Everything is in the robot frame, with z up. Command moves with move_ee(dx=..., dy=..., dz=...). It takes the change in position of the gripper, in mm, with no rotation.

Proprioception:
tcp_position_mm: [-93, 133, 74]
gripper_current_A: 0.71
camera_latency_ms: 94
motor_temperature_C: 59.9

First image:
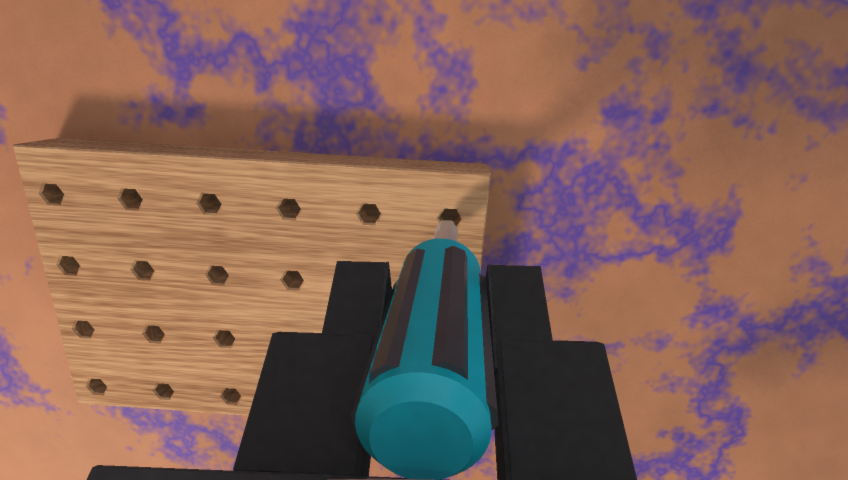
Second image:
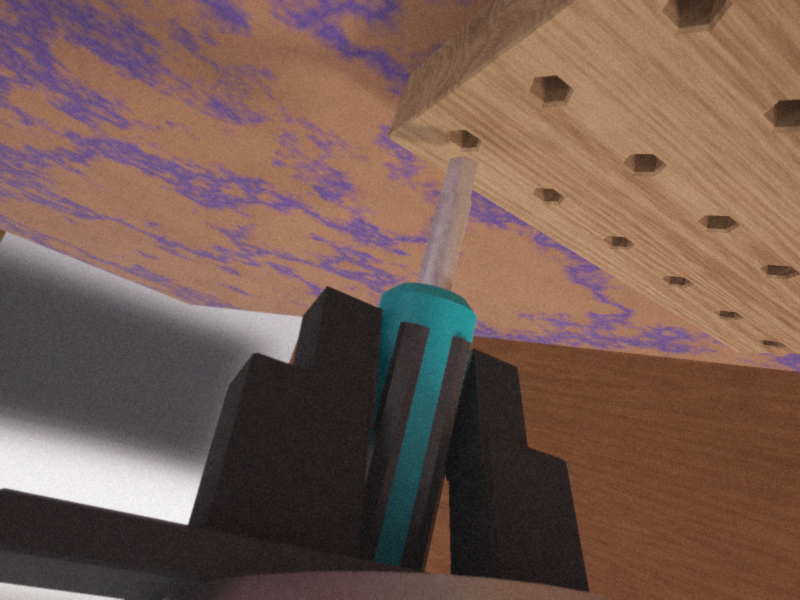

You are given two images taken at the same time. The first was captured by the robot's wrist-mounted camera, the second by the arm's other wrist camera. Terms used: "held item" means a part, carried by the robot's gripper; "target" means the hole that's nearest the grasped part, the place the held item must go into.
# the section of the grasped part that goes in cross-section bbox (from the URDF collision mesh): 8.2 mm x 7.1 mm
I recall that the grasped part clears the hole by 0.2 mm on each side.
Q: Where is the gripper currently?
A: [-93, 133, 74]
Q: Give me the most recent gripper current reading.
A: 0.71 A
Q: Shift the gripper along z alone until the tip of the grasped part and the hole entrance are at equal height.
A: move_ee(dx=0, dy=0, dz=-7)
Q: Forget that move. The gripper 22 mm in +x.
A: move_ee(dx=22, dy=0, dz=0)
